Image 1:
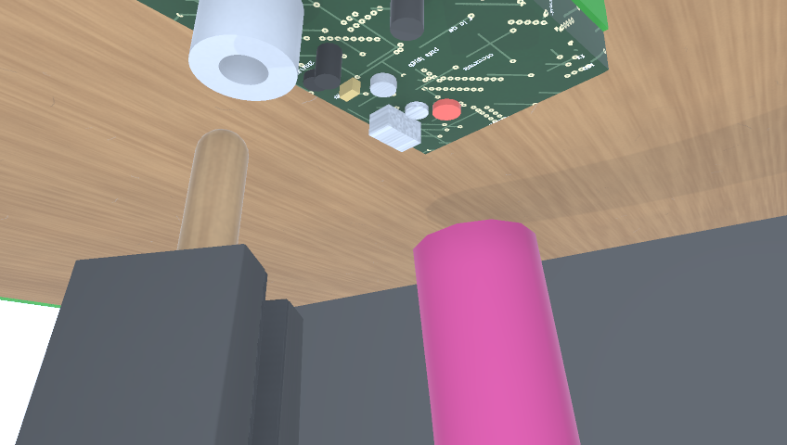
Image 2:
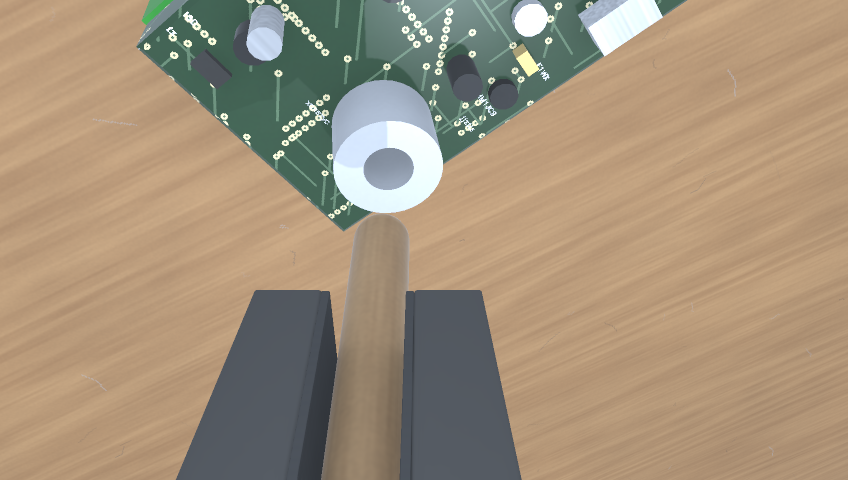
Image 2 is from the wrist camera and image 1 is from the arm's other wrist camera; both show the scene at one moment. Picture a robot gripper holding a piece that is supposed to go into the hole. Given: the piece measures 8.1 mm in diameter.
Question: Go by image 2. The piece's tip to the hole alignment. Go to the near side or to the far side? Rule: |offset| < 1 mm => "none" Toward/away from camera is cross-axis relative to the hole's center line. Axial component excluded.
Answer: none
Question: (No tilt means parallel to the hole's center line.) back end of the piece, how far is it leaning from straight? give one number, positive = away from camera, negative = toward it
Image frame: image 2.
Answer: -4°
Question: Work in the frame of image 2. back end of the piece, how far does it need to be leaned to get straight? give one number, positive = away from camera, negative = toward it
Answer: +4°
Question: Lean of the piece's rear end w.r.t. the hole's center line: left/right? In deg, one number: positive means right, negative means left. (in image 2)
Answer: -7
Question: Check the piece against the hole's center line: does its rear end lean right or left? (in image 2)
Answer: Left
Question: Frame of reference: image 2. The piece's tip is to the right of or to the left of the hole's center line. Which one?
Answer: Left
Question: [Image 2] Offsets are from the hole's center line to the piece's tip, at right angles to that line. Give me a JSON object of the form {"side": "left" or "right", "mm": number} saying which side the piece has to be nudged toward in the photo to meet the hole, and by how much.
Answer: {"side": "right", "mm": 2.1}
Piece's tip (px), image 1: (225, 135)
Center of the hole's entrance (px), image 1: (243, 70)
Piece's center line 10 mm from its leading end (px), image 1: (217, 187)
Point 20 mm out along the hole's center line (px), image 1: (228, 174)
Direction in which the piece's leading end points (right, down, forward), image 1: [-0.02, -0.86, 0.51]
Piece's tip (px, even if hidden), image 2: (382, 225)
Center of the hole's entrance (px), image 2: (388, 169)
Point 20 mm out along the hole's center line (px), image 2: (400, 247)
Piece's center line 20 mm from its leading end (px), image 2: (375, 318)
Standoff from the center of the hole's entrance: 13.9 mm
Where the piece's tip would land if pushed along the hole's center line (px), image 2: (376, 172)
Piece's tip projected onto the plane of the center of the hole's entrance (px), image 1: (236, 63)
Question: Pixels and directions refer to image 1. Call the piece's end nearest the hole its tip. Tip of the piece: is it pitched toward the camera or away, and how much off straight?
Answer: Away, 8°
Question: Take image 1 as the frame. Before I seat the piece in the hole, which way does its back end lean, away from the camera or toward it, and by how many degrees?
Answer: Toward the camera, by 8 degrees.
